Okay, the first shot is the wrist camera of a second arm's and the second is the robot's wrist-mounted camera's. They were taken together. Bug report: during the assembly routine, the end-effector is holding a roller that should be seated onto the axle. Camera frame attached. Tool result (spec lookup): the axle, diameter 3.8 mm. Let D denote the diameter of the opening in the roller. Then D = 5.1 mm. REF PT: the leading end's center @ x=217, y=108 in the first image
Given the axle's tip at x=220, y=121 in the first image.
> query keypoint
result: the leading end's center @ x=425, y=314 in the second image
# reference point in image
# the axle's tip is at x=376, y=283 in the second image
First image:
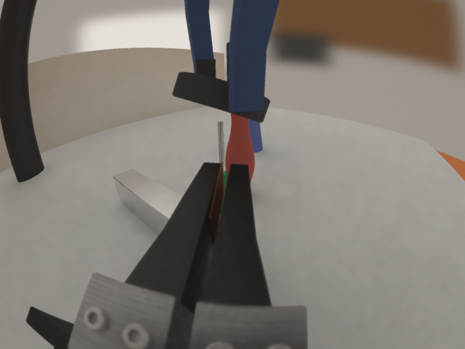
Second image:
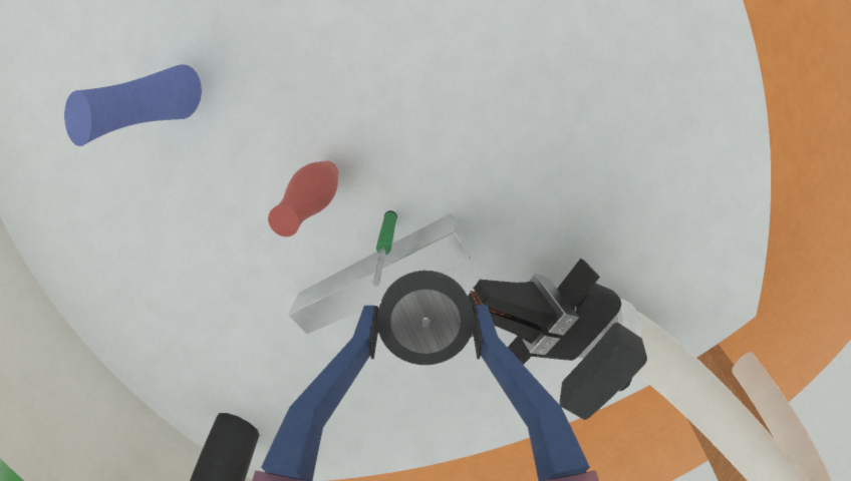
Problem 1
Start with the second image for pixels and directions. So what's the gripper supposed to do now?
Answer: Swing the roller's back end 20.2° further from the camera, pivoting on its leading end. Shift the roller 27.8 mm to the left and 7.5 mm nearer to the camera. Then push it straight on.
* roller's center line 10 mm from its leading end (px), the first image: x=223, y=89
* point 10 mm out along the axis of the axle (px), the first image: x=220, y=106
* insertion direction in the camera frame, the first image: [0.01, 0.89, 0.45]
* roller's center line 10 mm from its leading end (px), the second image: x=425, y=321
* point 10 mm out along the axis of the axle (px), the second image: x=373, y=294
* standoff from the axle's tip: 12.8 mm
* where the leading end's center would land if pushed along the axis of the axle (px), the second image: x=425, y=299
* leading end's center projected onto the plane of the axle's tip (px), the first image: x=218, y=132
